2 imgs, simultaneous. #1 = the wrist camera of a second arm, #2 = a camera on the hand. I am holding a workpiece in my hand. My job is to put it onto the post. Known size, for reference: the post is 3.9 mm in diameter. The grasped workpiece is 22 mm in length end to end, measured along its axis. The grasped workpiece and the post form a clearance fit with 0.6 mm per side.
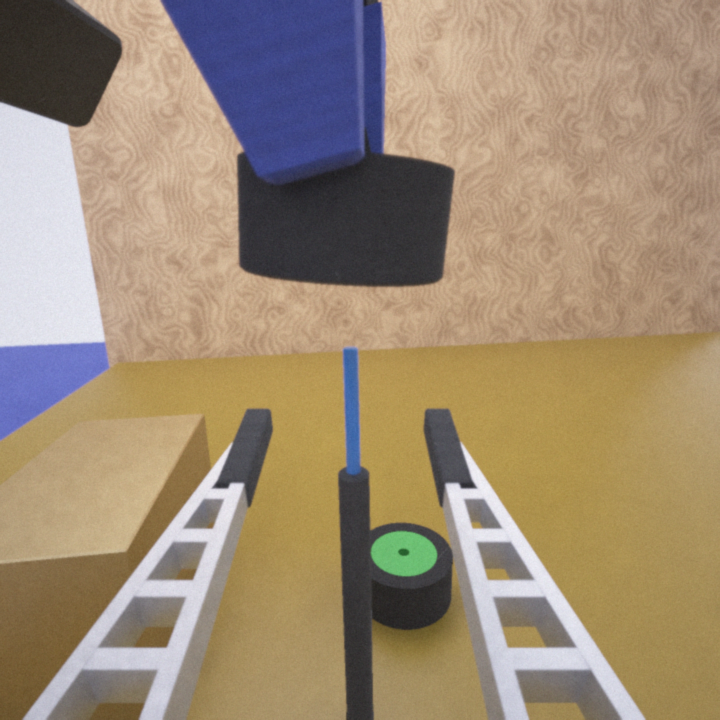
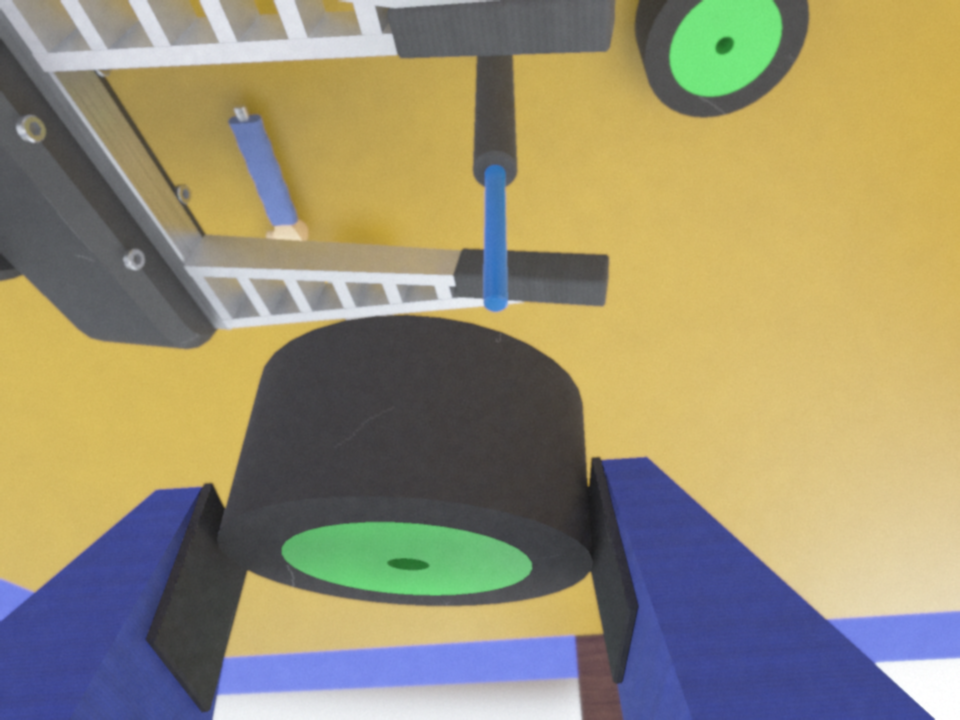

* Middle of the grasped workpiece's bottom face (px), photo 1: [342, 272]
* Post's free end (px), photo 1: [350, 347]
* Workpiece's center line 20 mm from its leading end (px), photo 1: [346, 175]
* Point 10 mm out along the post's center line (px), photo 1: [349, 308]
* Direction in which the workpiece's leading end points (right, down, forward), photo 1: [-0.06, 0.95, 0.29]
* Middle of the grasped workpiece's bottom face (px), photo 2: [423, 407]
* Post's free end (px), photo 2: [495, 305]
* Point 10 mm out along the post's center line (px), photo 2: [495, 354]
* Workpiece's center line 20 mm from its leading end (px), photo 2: [409, 550]
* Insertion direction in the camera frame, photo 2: [0.01, -0.78, 0.62]
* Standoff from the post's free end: 0.0195 m
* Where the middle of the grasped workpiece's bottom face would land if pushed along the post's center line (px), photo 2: [431, 305]
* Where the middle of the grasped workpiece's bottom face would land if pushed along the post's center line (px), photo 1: [344, 357]
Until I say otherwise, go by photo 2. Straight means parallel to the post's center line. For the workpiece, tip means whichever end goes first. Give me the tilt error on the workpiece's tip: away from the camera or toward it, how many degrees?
Toward the camera, 5.0°
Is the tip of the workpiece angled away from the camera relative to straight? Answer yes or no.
no
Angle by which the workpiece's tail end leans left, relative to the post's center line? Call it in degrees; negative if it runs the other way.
1.1
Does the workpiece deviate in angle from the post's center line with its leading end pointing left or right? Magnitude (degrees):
Right, 1.1°
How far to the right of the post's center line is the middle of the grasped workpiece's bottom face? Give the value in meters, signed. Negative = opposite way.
-0.0101
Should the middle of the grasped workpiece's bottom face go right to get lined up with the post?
Yes
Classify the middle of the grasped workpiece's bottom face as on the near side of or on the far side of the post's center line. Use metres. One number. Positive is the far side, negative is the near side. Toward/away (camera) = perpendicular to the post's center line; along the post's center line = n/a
0.0008
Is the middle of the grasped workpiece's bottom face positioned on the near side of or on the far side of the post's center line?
Far side
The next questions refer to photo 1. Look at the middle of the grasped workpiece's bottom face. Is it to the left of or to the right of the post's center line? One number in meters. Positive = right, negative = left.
-0.0015
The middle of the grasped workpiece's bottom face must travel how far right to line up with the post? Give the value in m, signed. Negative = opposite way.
0.0015
